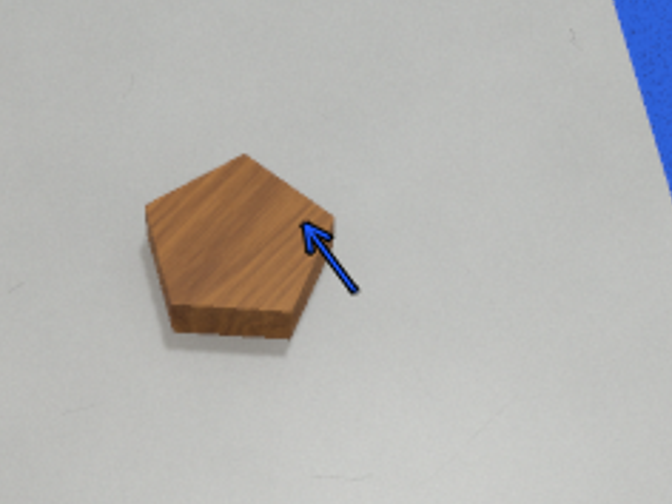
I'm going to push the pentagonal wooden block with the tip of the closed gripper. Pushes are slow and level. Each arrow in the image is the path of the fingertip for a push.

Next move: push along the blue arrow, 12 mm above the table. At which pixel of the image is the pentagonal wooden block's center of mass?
[237, 252]

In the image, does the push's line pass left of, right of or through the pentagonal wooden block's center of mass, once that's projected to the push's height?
Right of it

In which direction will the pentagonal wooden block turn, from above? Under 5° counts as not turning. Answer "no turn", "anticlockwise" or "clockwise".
anticlockwise
